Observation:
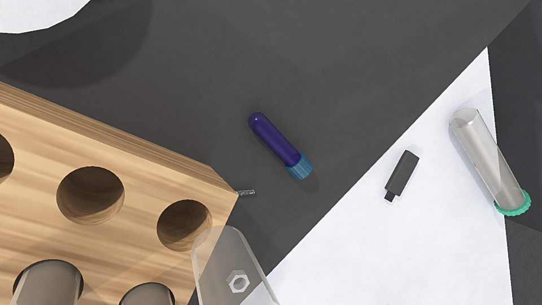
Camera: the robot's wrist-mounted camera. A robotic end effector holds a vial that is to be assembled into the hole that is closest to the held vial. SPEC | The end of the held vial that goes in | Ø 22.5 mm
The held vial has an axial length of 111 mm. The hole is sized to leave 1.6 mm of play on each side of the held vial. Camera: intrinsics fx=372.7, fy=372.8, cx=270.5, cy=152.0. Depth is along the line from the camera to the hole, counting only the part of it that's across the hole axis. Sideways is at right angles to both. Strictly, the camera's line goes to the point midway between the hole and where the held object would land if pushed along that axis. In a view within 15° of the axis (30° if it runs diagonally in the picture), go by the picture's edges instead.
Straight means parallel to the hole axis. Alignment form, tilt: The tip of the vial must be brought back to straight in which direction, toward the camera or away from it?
The tip must be brought back 3° toward the camera.
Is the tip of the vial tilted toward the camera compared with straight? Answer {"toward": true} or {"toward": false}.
{"toward": false}
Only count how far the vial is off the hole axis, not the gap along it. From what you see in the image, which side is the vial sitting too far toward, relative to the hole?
The right
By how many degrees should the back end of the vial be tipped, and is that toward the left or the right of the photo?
5°, toward the right.
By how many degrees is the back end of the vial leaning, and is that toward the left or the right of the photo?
5°, toward the left.
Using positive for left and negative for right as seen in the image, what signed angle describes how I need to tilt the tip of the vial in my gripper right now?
5°
